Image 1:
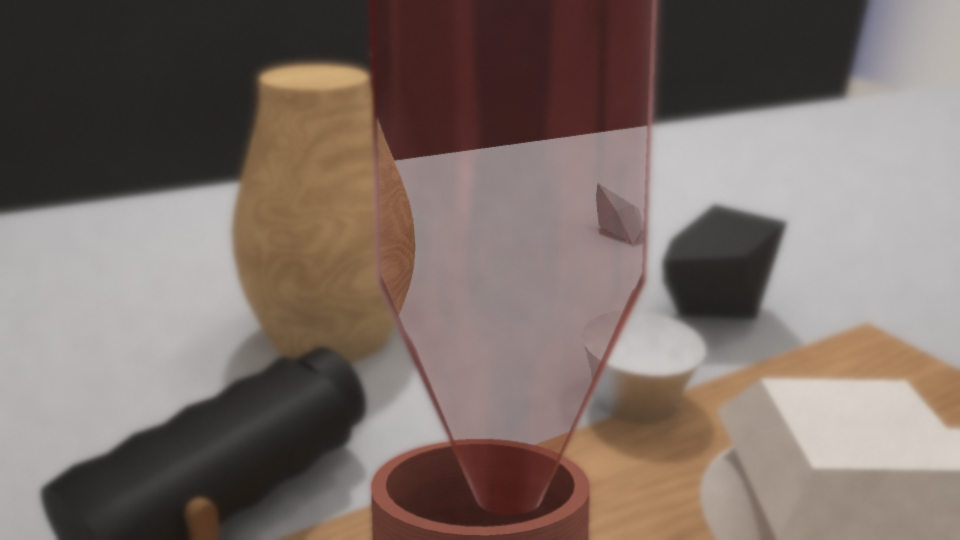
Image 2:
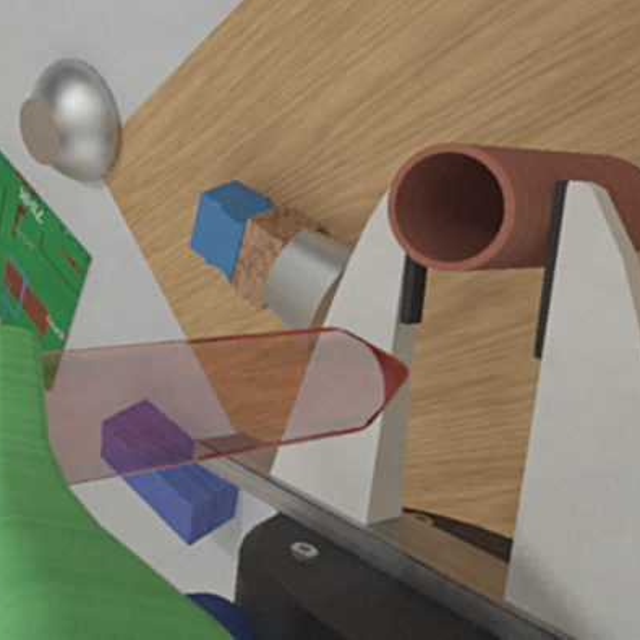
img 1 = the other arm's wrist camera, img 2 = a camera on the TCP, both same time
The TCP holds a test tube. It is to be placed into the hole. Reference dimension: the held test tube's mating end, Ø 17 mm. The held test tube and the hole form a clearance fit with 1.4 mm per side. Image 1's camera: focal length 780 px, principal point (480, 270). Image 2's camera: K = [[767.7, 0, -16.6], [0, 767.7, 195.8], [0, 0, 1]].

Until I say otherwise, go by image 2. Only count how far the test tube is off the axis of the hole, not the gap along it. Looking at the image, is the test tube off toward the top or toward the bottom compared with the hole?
It's off toward the bottom of the image.

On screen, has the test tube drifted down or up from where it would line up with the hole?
Down

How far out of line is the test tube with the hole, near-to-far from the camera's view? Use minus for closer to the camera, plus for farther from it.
+5 mm

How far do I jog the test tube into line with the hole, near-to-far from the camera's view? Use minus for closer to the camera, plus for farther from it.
-5 mm
